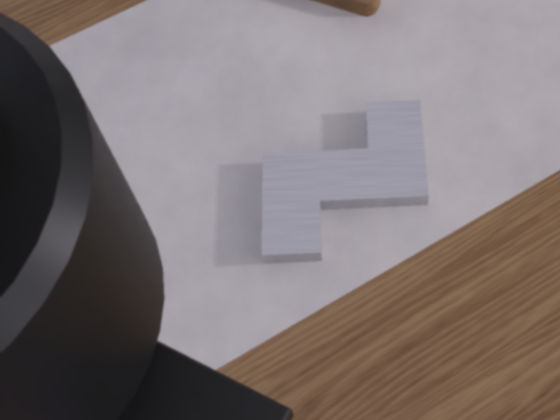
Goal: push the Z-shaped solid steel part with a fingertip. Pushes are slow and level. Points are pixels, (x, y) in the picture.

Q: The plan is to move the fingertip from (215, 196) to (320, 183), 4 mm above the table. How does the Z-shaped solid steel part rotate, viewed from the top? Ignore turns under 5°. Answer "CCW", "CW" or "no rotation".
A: no rotation

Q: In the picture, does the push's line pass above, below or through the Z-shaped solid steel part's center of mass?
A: Through it

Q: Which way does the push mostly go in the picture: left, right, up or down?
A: right
